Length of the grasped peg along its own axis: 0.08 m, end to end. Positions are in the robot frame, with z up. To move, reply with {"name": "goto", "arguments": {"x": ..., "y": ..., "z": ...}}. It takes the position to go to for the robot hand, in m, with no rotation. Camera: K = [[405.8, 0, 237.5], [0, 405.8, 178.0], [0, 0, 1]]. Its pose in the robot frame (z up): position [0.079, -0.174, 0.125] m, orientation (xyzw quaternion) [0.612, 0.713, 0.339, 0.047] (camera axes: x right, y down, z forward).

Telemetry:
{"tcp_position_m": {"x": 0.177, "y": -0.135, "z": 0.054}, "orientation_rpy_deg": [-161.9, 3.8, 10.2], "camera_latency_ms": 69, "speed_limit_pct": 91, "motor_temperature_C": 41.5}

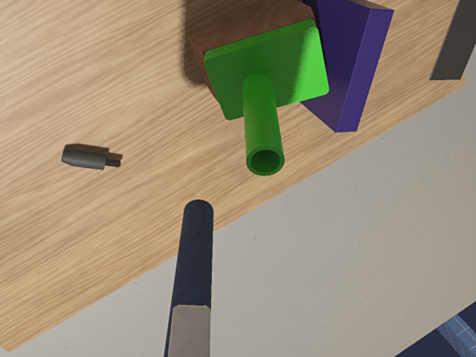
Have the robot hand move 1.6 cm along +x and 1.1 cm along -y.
{"name": "goto", "arguments": {"x": 0.193, "y": -0.146, "z": 0.054}}

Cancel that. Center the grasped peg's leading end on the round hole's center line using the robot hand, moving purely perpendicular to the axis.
{"name": "goto", "arguments": {"x": 0.161, "y": -0.111, "z": 0.065}}

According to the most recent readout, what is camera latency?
69 ms
